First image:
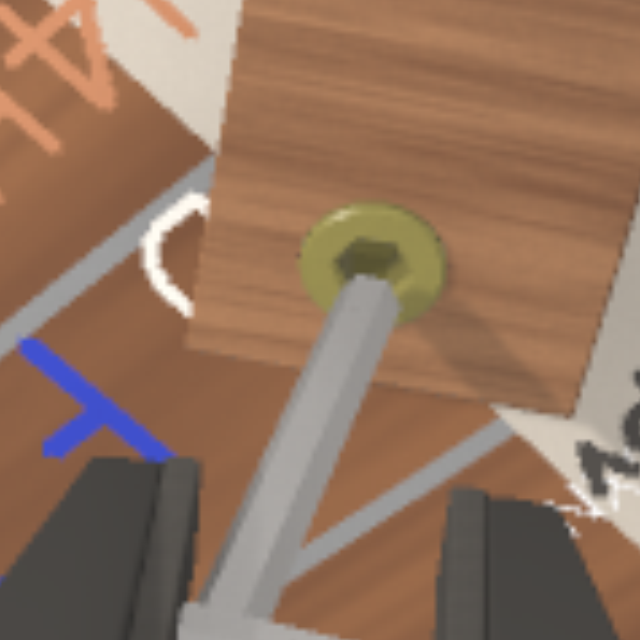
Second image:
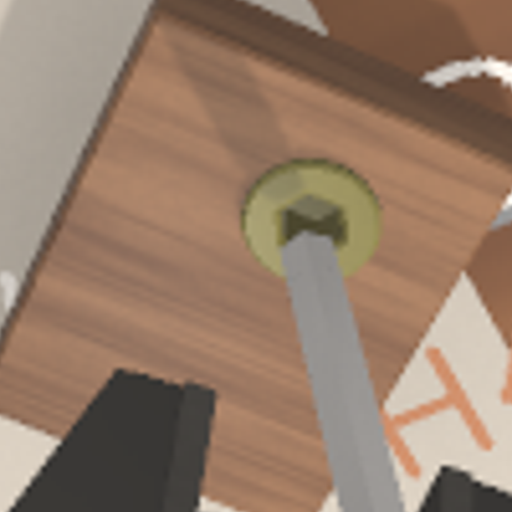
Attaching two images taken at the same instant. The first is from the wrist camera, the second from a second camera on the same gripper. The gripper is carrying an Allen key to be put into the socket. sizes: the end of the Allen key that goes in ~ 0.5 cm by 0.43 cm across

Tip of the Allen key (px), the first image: (370, 297)
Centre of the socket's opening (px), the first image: (372, 271)
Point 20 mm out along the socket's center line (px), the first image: (358, 428)
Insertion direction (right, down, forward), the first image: [0.11, -0.66, 0.74]
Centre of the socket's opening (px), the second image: (311, 226)
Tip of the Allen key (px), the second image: (307, 254)
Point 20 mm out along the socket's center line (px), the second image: (299, 359)
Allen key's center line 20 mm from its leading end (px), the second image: (345, 403)
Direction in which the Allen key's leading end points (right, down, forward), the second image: [-0.09, -0.64, 0.76]
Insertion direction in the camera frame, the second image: [0.09, -0.61, 0.79]
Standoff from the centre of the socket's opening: 4.1 mm
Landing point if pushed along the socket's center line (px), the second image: (310, 229)
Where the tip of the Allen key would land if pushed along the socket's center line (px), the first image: (373, 268)

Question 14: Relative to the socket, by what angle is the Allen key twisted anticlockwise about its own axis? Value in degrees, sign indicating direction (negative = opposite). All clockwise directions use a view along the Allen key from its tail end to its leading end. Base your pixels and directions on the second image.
5

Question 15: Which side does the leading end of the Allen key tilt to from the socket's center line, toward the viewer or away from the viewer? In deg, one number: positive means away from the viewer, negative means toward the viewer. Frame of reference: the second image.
-2
